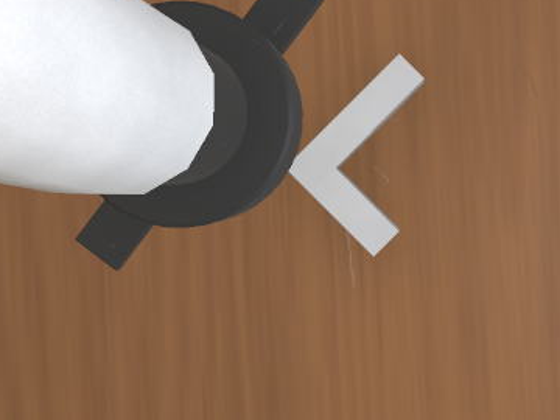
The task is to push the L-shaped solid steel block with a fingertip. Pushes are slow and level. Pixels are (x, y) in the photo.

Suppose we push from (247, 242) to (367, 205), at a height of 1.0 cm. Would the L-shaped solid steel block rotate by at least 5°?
Yes.
